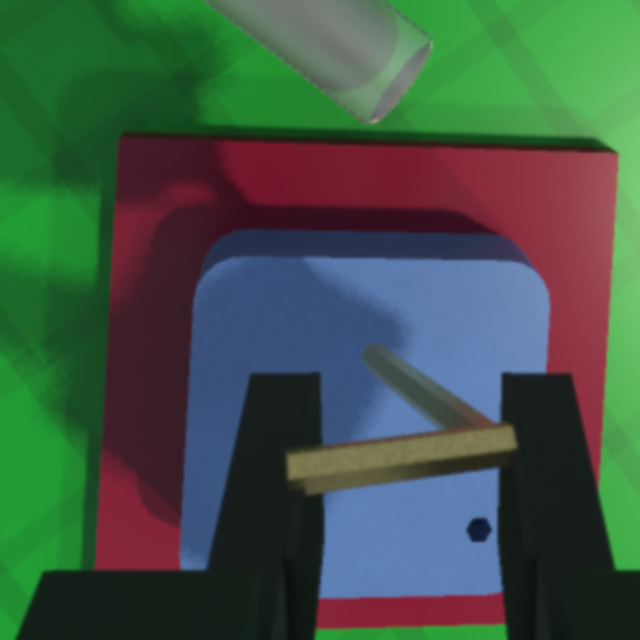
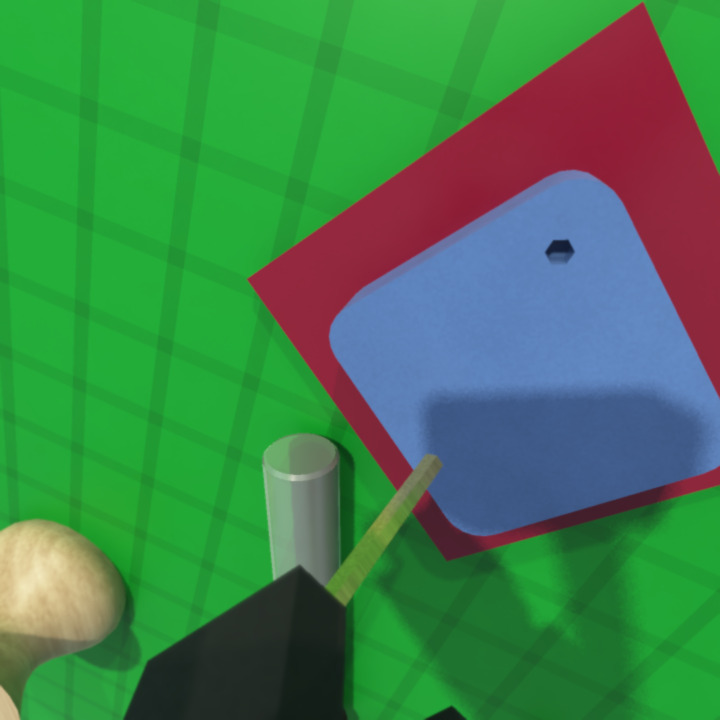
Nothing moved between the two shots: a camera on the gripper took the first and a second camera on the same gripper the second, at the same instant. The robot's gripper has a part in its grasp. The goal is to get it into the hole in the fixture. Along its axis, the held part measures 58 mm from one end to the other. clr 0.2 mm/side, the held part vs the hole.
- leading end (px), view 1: [374, 356]
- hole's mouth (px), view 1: [478, 529]
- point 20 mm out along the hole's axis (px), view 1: [504, 614]
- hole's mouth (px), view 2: [559, 252]
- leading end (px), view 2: [433, 461]
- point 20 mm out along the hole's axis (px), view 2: [572, 289]
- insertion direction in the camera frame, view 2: [0.26, -0.42, 0.87]
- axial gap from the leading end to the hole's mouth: 11.7 mm
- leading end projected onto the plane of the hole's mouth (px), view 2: [441, 426]
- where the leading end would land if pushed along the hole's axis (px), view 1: [368, 324]

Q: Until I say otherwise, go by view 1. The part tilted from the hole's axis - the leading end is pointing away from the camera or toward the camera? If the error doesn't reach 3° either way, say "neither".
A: away

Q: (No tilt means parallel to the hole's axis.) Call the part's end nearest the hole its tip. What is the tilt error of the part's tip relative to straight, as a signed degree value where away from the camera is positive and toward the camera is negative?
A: +13°

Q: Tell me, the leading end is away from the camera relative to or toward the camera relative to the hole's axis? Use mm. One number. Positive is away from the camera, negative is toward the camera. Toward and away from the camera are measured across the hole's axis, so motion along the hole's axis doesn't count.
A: -38.2

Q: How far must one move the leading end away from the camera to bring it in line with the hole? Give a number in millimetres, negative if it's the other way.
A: +38.2

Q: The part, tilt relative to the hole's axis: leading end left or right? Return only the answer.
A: left

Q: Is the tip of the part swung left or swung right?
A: It's swung left.

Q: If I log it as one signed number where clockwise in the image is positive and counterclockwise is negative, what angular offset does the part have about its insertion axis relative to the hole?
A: -4°

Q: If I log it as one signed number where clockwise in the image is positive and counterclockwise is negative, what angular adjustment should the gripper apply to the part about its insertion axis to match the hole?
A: 4°

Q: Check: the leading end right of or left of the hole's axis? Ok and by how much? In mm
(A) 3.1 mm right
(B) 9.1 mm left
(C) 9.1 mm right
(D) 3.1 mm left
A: B

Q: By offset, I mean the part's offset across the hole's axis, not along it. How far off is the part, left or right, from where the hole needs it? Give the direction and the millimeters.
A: 9.1 mm left

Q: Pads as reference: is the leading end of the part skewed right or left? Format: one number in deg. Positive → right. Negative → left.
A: -14
